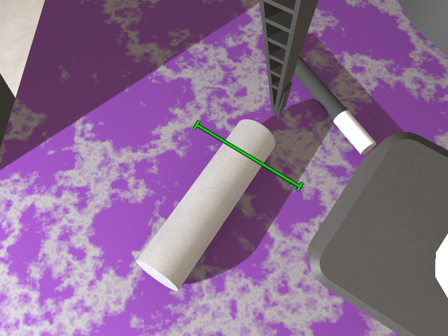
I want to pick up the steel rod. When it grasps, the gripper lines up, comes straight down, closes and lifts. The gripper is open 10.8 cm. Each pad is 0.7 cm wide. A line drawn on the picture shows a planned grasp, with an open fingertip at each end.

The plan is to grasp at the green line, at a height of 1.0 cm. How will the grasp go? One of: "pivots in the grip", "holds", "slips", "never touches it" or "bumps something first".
pivots in the grip
